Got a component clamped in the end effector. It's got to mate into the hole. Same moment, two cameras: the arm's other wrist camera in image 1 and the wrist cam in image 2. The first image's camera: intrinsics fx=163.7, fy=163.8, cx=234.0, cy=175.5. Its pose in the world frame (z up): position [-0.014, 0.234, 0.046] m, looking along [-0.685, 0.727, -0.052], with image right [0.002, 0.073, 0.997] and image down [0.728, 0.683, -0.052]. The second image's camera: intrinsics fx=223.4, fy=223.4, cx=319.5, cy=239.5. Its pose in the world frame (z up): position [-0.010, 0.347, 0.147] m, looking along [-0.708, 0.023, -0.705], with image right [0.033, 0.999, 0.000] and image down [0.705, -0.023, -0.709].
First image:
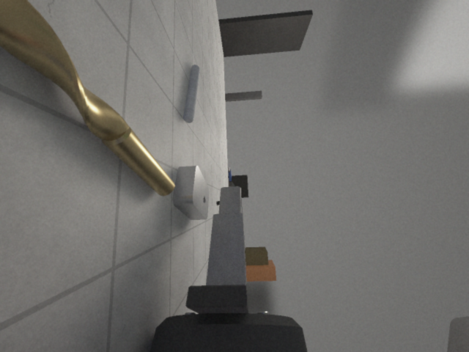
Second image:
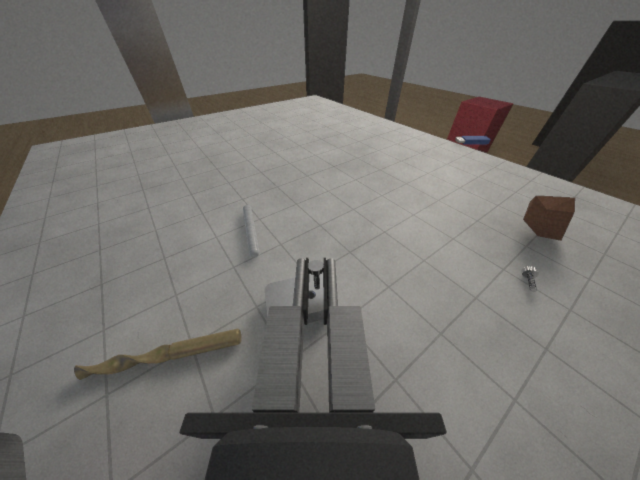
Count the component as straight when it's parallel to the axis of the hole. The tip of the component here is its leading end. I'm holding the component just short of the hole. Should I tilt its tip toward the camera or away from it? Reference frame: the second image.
Away from the camera.
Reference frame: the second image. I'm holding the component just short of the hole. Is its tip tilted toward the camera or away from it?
Toward the camera.
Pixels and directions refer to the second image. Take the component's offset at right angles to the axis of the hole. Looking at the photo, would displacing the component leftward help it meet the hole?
Yes
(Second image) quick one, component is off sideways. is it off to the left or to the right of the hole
to the right
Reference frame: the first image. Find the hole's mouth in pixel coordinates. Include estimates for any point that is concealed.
[204, 200]
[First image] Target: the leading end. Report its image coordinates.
[216, 203]
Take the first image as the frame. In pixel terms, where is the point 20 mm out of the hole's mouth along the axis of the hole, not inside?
[228, 199]
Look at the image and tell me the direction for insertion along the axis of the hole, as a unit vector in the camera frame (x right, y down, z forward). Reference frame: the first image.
[-1.00, 0.05, 0.05]
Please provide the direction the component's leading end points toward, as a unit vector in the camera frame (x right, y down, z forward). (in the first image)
[-0.99, 0.16, -0.01]
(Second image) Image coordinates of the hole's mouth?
[310, 294]
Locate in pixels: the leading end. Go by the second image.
[317, 287]
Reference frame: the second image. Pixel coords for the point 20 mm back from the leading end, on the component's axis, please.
[315, 265]
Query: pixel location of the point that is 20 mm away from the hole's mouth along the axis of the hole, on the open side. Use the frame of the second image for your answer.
[309, 277]
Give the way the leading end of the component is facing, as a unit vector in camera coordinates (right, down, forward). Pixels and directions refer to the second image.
[0.04, 0.79, 0.62]
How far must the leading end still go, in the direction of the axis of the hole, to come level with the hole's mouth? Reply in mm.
9 mm
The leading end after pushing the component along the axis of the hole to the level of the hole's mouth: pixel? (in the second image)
[317, 295]
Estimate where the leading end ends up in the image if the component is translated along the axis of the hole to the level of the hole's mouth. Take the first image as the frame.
[205, 203]
